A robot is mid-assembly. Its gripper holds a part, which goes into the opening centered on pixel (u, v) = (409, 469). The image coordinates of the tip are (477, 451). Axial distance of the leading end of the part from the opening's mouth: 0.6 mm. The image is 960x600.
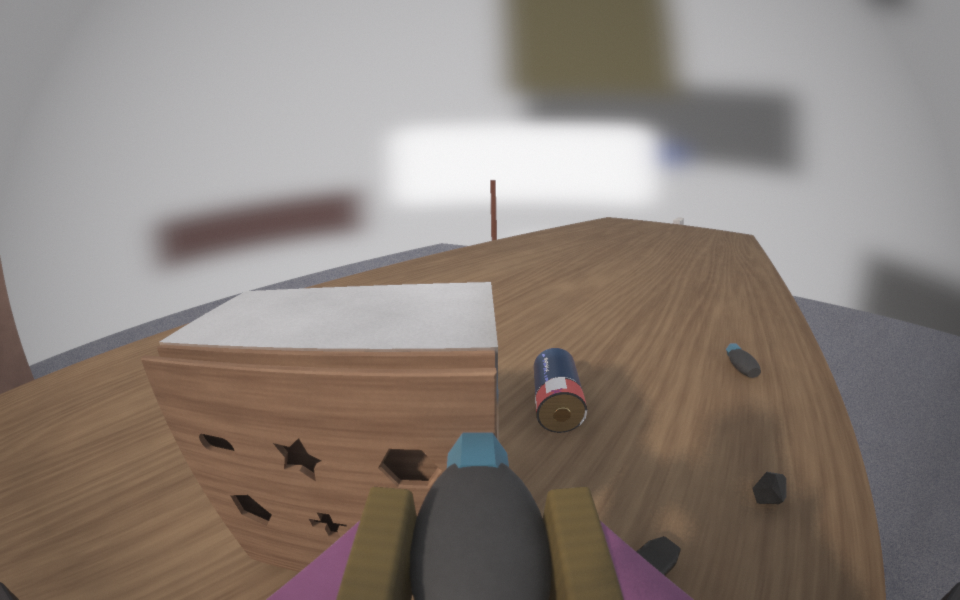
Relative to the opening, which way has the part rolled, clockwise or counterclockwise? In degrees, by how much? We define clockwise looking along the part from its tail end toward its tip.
2° clockwise
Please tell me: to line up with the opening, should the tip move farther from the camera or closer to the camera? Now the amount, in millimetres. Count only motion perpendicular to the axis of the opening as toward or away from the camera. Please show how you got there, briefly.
Tip at (477, 451), opening at (409, 469)
Gap along the axis ≈ 0.6 mm
Pushed straight in, it lands at (477, 449)
Its miss has a component of 28.6 px closer to the camera
Scale that way ≈ 3.37 px/mm
Offset = 28.6 / 3.37 = 8.5 mm
Answer: 8.5 mm farther
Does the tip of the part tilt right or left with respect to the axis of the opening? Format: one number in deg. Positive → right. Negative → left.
-1
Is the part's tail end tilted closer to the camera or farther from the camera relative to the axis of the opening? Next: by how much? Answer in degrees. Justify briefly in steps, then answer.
If it were straight, the part would be seen about 43° from end-on
It's seen about 38° from end-on
Its tail end leans 43 - 38 = 5° closer to the camera, so its tip points farther from the camera
Answer: 5° closer
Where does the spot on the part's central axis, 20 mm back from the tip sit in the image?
(479, 527)
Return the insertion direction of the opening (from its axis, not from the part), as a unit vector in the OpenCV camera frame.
[0.00, -0.31, 0.95]
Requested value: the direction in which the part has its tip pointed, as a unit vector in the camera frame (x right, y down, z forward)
[-0.02, -0.24, 0.97]
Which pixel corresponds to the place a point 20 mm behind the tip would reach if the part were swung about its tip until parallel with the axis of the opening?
(476, 533)
